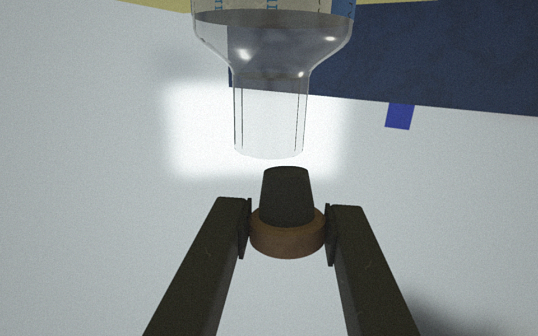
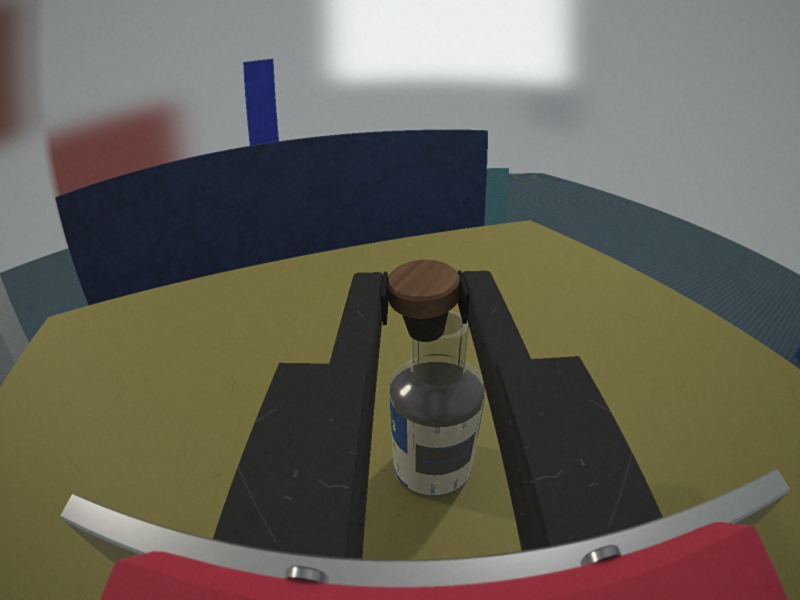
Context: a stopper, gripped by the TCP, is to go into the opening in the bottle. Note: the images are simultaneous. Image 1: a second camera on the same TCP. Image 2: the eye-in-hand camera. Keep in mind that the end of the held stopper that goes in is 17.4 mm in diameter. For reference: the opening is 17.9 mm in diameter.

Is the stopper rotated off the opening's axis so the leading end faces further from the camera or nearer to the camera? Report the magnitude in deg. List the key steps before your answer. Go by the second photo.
If it were straight, the stopper would be seen about 57° from end-on
It's seen about 49° from end-on
Its tail end leans 57 - 49 = 8° nearer to the camera, so its leading end points further from the camera
So: further, 8°

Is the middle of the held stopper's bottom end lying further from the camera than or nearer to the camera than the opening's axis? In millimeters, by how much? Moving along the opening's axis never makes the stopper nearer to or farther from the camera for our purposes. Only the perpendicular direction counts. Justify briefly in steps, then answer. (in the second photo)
The second photo: leading end at [426, 329], opening at [440, 322]
The first photo: leading end at [285, 170], opening at [268, 147]
Let g be the gap along the axis, d the offset away from the second photo's camera, and s the offset to the right in the second photo
s ≈ -5.3 mm
In the second photo it looks -2.7 mm out along the axis: 0.84 g + 0.53 d + 0.01 s = -2.7
In the first photo it looks 6.8 mm out along the axis: 0.95 g - 0.32 d = 6.8
Solving: g = 3.6 mm, d = -10.7 mm
So: nearer, 10.7 mm

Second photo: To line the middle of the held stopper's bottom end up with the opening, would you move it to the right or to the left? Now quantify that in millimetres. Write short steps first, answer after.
Leading end at [426, 329], opening at [440, 322]
Gap along the axis ≈ 3.6 mm
Pushed straight in, it lands at [426, 337]
Its miss has a component of 13.7 px to the left
Scale that way ≈ 2.6 px/mm
Offset = 13.7 / 2.6 = 5.3 mm
So: right, 5.3 mm
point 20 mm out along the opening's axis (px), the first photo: [267, 200]
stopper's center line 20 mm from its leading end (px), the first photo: [286, 230]
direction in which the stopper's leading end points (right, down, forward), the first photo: [-0.03, -0.97, -0.26]
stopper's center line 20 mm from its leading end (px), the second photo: [423, 284]
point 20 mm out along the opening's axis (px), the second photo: [441, 276]
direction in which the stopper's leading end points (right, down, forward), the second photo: [0.10, 0.80, 0.60]
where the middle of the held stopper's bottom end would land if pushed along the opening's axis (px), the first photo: [286, 159]
